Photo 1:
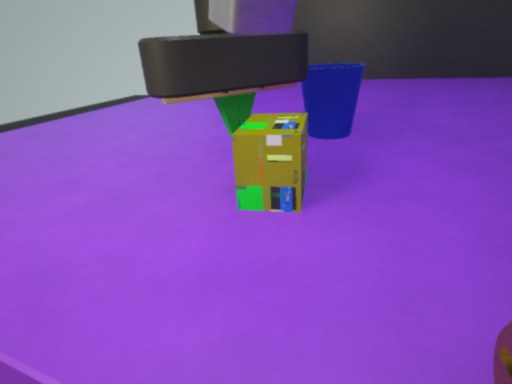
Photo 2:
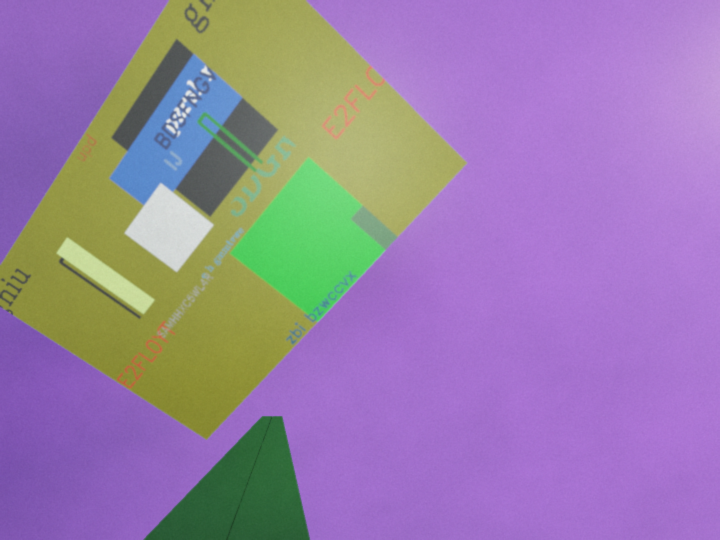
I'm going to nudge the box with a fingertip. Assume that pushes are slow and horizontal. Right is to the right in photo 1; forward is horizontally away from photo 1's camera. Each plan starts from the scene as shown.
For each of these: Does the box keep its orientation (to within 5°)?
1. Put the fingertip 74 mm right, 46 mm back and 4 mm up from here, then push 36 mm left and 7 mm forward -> No.
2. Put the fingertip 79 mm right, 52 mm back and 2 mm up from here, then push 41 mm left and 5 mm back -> Yes.
